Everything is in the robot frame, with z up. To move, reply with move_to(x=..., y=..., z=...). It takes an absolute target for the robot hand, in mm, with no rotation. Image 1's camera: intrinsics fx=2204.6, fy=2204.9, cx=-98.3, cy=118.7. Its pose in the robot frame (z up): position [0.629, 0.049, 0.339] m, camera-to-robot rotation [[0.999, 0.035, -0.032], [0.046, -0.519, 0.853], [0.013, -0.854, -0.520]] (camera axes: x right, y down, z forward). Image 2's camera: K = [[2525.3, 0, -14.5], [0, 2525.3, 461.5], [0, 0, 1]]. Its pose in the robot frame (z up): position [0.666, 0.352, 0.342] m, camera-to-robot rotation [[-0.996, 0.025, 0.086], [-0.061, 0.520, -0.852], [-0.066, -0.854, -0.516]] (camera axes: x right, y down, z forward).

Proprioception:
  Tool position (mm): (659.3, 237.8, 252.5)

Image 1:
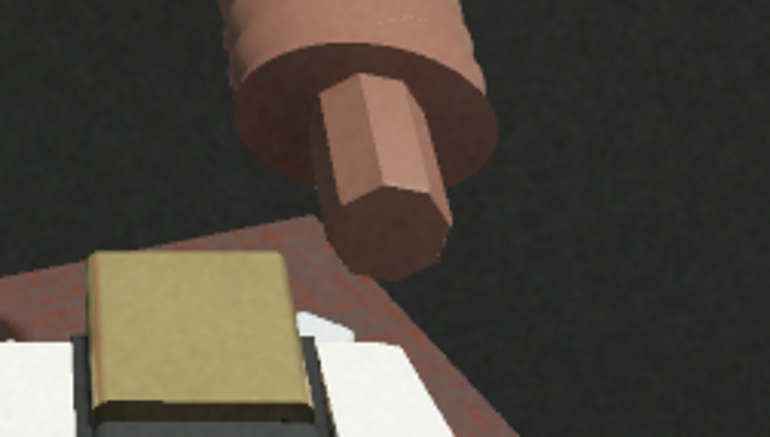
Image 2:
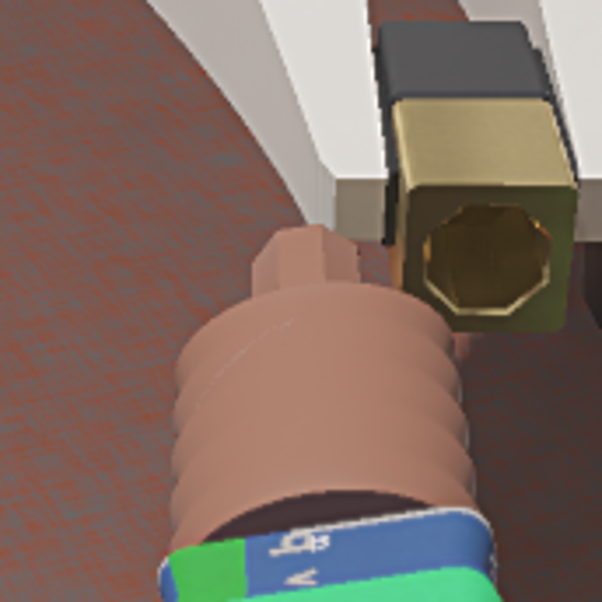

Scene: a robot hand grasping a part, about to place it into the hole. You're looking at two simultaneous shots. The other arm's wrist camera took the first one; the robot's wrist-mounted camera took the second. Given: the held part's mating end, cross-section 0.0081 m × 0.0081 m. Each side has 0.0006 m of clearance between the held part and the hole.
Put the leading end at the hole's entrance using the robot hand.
move_to(x=644.7, y=230.0, z=249.0)
